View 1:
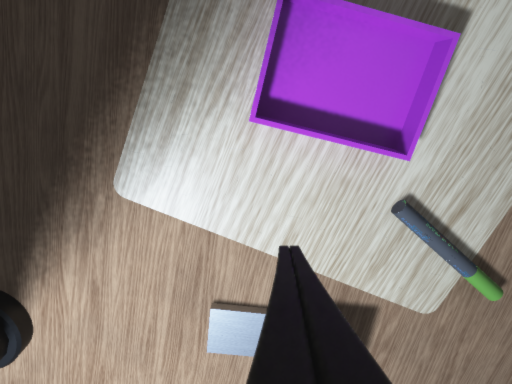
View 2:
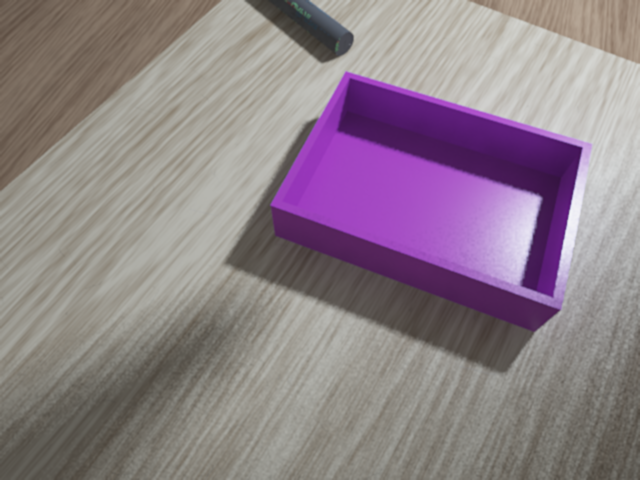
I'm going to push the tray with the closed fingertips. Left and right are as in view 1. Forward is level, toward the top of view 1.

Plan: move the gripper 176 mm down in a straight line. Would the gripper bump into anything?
No.
